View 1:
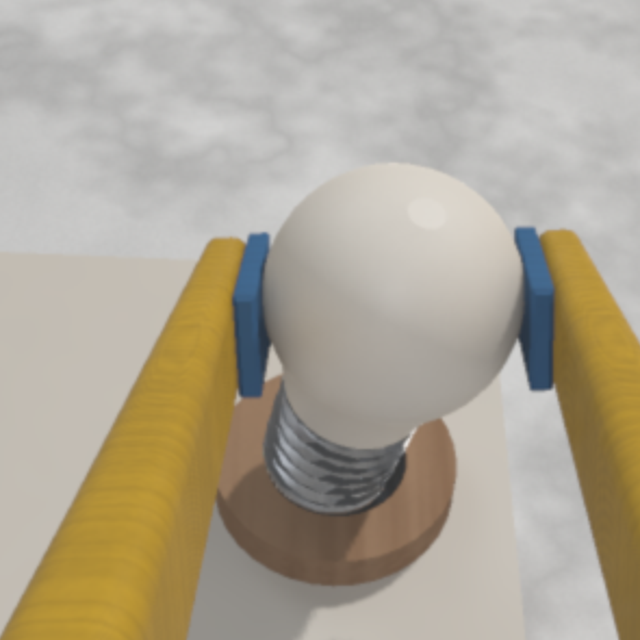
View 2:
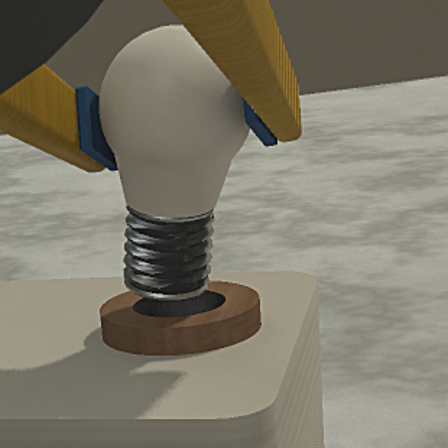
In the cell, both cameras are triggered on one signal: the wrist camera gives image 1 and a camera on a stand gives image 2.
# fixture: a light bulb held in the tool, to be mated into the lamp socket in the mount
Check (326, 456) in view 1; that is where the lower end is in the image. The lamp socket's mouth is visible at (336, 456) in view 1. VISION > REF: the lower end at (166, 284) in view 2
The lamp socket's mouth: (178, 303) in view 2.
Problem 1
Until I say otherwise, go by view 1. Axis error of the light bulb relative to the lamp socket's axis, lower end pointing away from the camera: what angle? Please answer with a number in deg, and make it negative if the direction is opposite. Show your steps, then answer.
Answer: Lower end at (326, 456)
30 mm back along its center line: (382, 320)
If it were straight, that would be at (338, 289)
The difference has a component of 23.7 px toward the camera
At about 6.67 px/mm, that's 23.7 / 6.67 = 3.6 mm
Its top leans asin(3.6 / 30) = 7° that way, so its lower end points away from the camera
=> +7

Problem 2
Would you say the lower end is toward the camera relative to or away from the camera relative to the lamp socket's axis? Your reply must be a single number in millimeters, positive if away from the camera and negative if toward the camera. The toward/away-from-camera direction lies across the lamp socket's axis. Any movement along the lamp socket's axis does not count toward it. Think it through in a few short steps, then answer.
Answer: View 1: lower end at (326, 456), lamp socket at (336, 456)
View 2: lower end at (166, 284), lamp socket at (178, 303)
Let g be the gap along the axis, d the offset away from view 1's camera, and s the offset to the right in view 1
s ≈ -1.2 mm
In view 1 it looks 0.0 mm out along the axis: 0.6 g + 0.8 d = 0.0
In view 2 it looks 3.8 mm out along the axis: 0.96 g + 0.27 d - 0.07 s = 3.8
Solving: g = 4.9 mm, d = -3.7 mm
=> -3.7

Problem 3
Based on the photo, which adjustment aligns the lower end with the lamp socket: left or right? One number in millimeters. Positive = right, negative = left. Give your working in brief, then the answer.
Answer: Lower end at (326, 456), lamp socket at (336, 456)
Gap along the axis ≈ 5.0 mm
Pushed straight in, it lands at (325, 480)
Its miss has a component of 9.5 px left
Scale that way ≈ 7.8 px/mm
Offset = 9.5 / 7.8 = 1.2 mm
=> +1.2
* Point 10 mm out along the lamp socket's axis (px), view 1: (340, 407)
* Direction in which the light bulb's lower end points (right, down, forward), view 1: [-0.24, 0.60, 0.76]
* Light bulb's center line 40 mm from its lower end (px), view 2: (177, 77)
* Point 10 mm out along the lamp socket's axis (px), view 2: (174, 253)
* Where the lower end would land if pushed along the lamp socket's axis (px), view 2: (168, 308)
